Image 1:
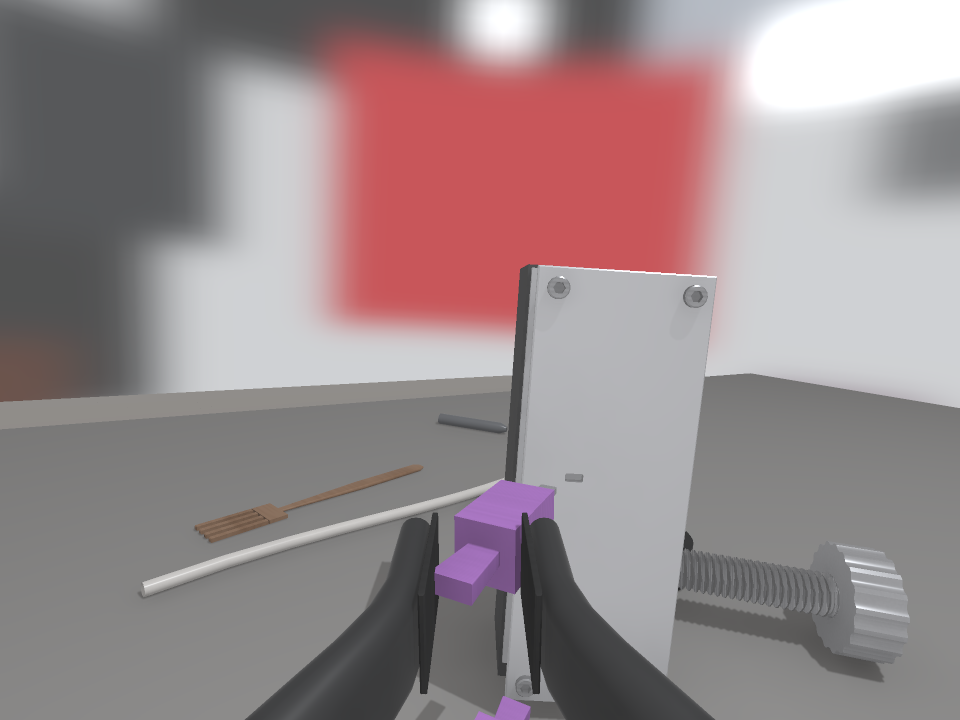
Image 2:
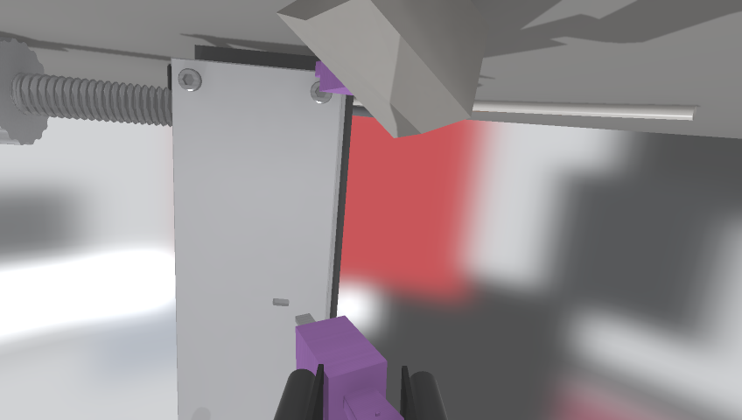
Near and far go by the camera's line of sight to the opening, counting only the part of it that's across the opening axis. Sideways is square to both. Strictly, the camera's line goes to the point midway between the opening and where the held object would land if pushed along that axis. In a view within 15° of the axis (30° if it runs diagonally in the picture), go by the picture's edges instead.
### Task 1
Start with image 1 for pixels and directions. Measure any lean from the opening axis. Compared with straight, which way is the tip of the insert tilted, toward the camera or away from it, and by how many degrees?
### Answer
Away from the camera, 12.2°

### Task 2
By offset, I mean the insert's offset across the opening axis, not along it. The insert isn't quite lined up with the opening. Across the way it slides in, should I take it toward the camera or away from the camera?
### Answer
away

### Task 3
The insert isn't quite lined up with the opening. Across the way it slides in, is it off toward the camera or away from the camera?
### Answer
toward

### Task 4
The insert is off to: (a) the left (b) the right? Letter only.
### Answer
a

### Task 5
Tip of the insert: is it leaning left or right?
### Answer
Right.

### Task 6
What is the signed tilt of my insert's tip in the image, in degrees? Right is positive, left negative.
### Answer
25.0°
